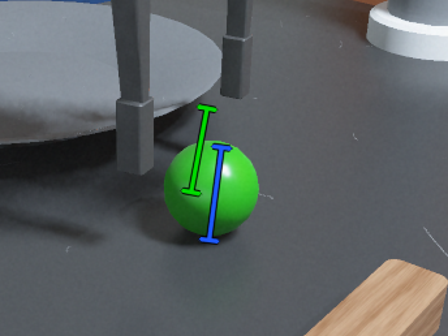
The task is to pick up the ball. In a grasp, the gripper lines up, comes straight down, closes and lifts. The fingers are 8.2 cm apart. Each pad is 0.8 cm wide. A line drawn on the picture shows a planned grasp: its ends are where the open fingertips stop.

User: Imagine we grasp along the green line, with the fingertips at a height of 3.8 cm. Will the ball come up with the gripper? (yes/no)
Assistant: no
